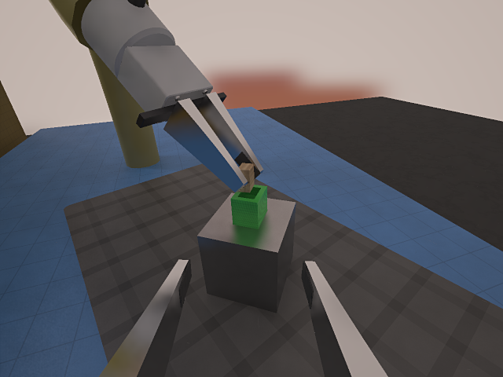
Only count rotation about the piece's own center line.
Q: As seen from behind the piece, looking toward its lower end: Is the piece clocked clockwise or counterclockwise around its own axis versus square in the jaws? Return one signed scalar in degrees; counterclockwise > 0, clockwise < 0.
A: 18

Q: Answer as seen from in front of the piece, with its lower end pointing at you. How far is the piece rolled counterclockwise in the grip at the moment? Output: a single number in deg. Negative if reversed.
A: -18

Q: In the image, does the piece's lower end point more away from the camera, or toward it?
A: Away
